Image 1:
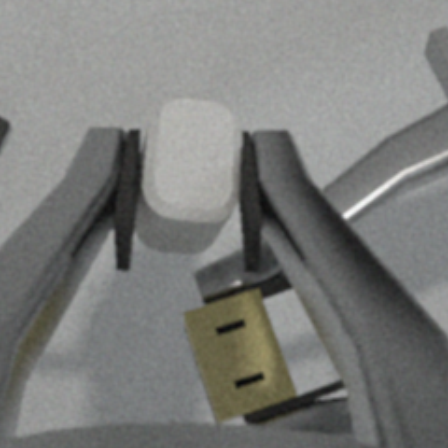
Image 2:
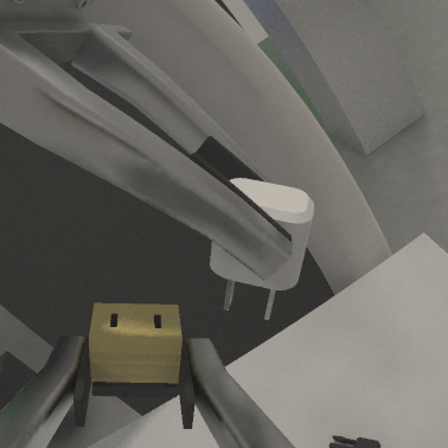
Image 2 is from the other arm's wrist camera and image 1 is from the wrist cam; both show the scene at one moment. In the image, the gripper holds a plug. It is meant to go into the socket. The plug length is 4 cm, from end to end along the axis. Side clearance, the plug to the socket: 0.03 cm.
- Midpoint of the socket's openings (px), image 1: (240, 353)
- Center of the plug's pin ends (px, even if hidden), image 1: (168, 221)
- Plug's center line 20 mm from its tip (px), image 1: (180, 190)
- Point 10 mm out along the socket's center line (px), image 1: (243, 346)
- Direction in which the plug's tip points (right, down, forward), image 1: [-0.17, 0.50, 0.85]
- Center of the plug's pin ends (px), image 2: (247, 309)
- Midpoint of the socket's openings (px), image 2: (135, 320)
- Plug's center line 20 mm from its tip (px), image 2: (257, 256)
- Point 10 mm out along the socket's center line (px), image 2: (136, 291)
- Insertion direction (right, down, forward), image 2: [-0.02, 0.84, 0.54]
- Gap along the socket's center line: 1 mm
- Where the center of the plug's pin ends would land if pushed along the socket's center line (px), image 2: (247, 311)
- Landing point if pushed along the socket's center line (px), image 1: (168, 222)

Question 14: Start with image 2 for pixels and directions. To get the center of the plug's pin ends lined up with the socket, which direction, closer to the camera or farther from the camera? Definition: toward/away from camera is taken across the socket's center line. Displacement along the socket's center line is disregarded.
Closer

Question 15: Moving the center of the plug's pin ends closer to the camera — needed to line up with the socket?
Yes

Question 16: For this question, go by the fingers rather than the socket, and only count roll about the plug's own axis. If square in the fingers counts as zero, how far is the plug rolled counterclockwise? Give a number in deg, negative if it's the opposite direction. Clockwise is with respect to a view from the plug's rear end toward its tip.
-3

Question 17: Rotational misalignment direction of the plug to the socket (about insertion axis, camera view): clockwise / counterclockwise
clockwise

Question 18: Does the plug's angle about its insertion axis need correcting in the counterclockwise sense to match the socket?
Yes.

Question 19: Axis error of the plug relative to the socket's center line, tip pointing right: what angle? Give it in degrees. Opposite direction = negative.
1

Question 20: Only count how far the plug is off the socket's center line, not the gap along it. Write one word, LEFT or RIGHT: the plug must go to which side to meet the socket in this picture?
LEFT

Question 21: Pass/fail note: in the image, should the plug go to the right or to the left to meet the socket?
To the left

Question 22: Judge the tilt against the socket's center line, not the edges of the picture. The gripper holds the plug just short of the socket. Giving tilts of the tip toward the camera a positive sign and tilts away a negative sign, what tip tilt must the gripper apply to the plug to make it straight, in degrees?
+9°

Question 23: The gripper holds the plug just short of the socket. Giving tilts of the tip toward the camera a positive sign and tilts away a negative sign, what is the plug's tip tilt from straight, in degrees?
-9°
